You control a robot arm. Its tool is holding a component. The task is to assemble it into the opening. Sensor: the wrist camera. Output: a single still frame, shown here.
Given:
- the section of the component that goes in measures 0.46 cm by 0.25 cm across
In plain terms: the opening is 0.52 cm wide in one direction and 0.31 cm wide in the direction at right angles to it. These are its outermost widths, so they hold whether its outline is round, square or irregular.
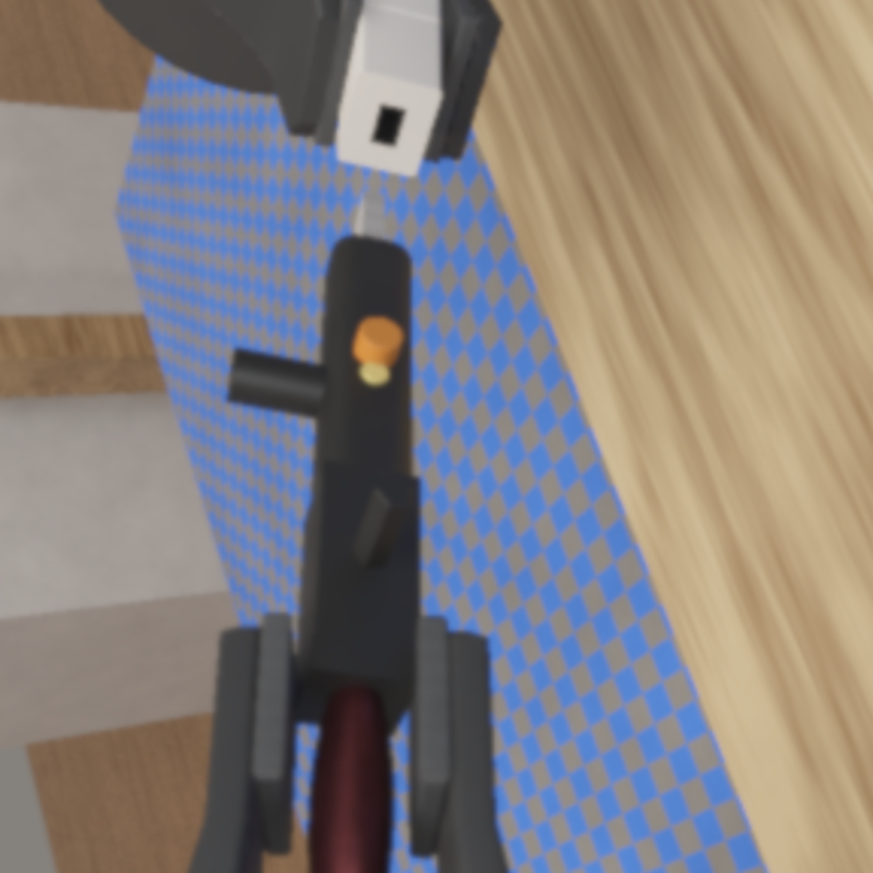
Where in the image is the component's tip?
x=370, y=209
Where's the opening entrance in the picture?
x=388, y=126
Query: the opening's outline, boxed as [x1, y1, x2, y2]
[369, 103, 407, 148]
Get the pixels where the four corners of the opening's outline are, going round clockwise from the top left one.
x=380, y=103, x=407, y=109, x=395, y=148, x=369, y=142
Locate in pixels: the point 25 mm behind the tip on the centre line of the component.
x=365, y=364
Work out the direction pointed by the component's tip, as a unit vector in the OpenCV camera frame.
[0.01, -0.86, 0.51]
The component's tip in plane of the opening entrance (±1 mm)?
No
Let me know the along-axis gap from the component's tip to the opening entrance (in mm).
10.5
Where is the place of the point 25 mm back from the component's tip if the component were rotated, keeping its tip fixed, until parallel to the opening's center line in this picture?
x=365, y=377
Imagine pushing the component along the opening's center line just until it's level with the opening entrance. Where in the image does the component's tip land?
x=371, y=146
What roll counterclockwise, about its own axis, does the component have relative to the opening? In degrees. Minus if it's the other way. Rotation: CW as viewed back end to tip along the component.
0.0
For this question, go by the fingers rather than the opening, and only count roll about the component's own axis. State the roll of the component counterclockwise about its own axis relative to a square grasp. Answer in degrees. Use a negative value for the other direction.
-12.3
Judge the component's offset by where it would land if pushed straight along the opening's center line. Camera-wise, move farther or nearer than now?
Nearer
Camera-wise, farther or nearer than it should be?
Farther
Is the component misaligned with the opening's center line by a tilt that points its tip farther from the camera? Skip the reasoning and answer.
Yes
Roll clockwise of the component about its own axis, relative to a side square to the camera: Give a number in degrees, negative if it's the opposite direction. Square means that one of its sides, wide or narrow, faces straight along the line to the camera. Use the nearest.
12.1
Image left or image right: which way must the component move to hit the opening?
Image right
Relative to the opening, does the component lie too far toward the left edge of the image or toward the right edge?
It lies too far toward the left edge.
